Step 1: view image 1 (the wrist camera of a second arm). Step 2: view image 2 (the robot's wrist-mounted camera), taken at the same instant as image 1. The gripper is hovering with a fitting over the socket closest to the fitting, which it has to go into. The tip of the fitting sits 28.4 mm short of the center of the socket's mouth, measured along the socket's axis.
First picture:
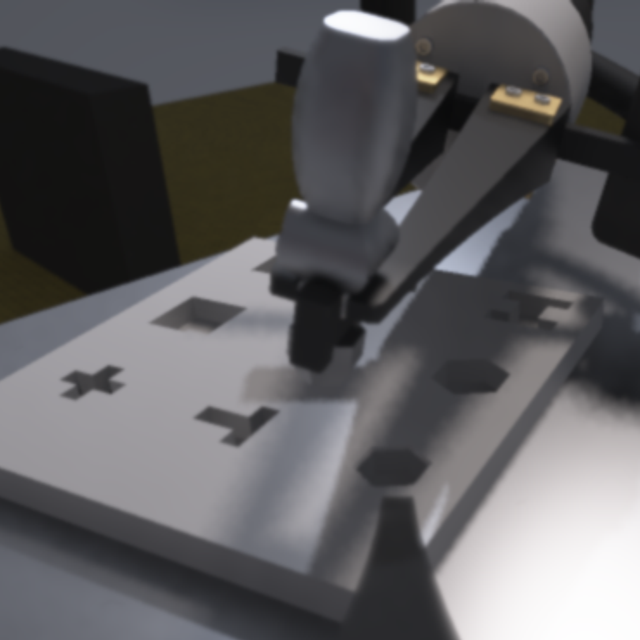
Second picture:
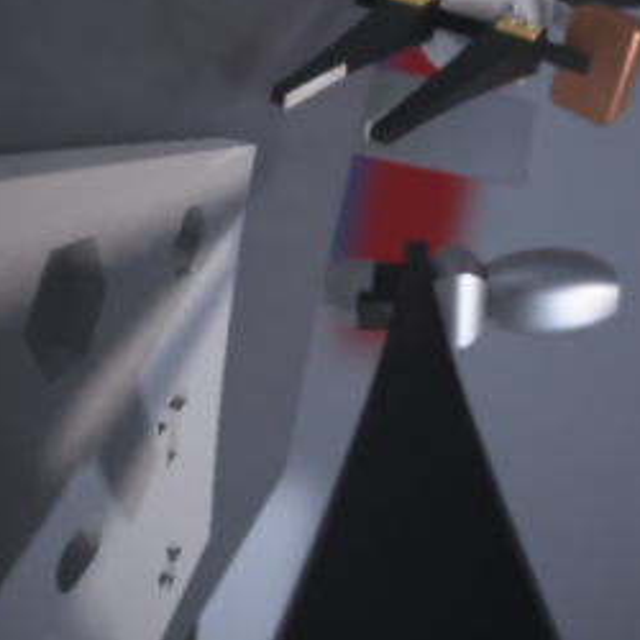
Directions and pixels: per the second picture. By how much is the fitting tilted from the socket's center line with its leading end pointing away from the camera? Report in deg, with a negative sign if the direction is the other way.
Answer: 4
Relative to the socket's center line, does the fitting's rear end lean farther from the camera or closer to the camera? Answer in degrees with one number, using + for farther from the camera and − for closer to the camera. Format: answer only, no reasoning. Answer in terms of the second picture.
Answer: -4
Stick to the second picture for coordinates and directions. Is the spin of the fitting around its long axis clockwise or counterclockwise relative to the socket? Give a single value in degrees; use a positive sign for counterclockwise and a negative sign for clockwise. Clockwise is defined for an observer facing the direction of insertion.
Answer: 9
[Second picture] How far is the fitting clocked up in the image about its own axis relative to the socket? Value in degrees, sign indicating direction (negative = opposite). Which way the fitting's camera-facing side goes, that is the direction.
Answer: -9
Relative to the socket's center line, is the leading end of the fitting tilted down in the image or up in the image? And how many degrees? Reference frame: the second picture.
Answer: Down, 11°
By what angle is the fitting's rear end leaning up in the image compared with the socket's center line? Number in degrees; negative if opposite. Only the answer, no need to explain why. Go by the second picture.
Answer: 11
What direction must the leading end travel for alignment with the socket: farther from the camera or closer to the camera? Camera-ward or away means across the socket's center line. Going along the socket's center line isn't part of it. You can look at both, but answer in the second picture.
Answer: Closer
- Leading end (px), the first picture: [322, 373]
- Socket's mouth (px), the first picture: [392, 465]
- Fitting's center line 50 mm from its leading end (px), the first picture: [355, 116]
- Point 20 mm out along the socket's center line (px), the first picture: [389, 388]
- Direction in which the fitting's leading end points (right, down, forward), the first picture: [-0.16, 0.75, 0.64]
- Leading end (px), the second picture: [327, 293]
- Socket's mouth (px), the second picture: [190, 242]
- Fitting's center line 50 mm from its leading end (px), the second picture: [552, 292]
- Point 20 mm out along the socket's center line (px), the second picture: [283, 265]
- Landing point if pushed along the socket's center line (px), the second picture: [207, 264]
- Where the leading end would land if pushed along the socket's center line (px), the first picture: [332, 487]
